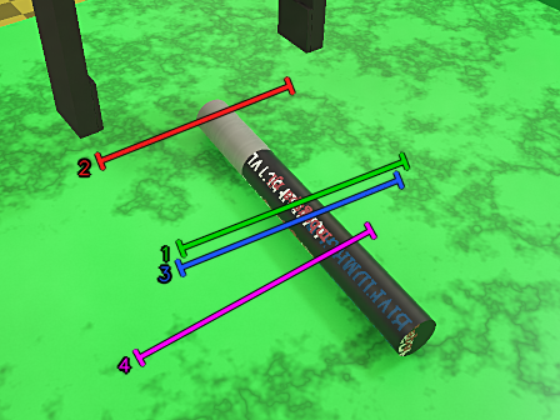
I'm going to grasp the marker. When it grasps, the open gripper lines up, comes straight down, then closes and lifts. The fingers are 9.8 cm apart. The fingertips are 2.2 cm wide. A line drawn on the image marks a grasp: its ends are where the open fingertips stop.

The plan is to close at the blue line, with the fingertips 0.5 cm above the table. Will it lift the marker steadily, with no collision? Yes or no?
Yes
